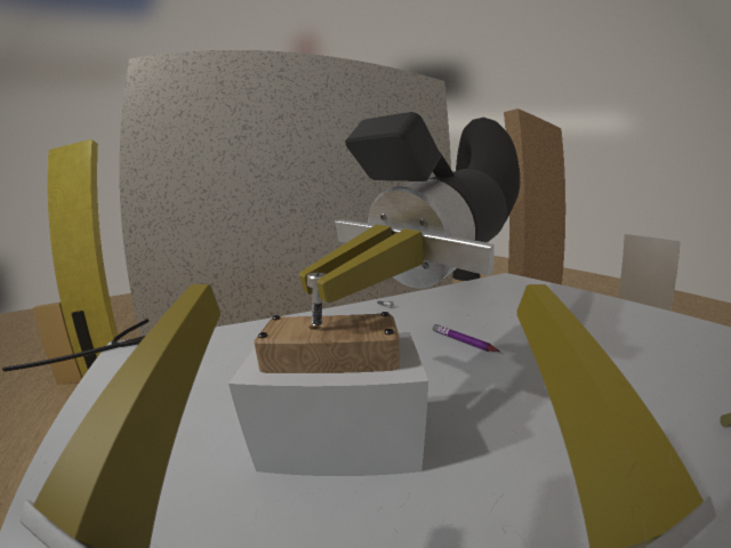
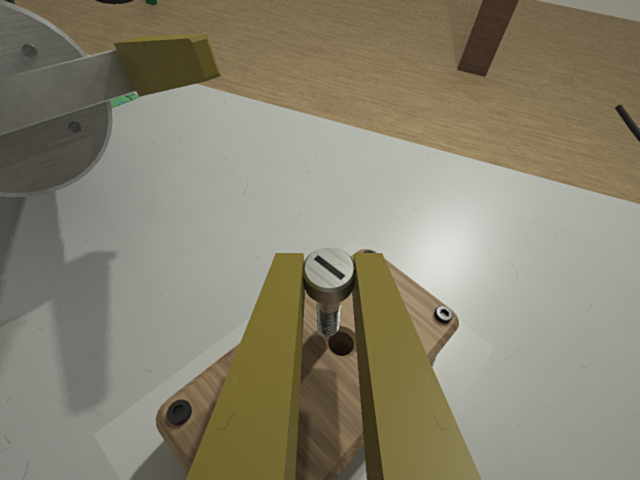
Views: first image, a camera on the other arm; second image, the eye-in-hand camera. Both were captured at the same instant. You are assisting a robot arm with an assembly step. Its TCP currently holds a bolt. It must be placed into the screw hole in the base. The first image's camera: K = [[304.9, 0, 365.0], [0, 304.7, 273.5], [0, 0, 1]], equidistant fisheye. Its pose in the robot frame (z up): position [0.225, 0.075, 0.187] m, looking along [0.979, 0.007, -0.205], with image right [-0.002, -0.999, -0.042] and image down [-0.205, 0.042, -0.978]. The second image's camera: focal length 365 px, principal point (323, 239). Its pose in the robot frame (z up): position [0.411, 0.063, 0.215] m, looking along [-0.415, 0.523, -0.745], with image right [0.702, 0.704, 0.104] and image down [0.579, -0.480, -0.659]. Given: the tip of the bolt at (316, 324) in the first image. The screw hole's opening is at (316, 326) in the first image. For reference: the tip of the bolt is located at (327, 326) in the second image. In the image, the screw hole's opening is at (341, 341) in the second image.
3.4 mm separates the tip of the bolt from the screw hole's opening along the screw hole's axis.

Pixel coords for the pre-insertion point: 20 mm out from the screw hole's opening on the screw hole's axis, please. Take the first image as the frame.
(313, 293)
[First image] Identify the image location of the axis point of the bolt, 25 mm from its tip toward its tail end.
(317, 281)
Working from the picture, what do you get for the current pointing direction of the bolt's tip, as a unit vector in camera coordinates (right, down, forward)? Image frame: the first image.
[-0.07, 0.97, 0.24]
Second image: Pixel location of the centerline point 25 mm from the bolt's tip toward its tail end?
(329, 276)
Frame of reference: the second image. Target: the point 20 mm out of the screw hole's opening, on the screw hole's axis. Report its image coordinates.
(353, 303)
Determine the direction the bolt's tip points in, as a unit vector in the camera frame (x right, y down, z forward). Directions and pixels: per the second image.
[0.00, 0.62, 0.78]
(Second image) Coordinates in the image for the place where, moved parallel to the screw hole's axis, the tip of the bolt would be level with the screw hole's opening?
(326, 332)
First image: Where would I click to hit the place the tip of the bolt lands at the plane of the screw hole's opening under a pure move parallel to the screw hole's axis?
(317, 329)
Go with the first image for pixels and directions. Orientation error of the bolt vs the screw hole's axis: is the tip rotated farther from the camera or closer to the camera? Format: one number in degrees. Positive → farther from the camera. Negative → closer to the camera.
3
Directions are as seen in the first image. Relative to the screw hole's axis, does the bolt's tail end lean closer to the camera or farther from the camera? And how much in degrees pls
closer, 3°
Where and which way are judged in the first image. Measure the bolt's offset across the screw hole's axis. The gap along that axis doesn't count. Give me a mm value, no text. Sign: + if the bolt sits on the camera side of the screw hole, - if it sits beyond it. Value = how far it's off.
4.8
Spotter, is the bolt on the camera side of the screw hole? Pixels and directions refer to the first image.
Yes
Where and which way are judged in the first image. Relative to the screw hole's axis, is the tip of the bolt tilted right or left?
left
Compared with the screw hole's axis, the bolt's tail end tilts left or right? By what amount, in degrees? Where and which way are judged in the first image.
right, 6°
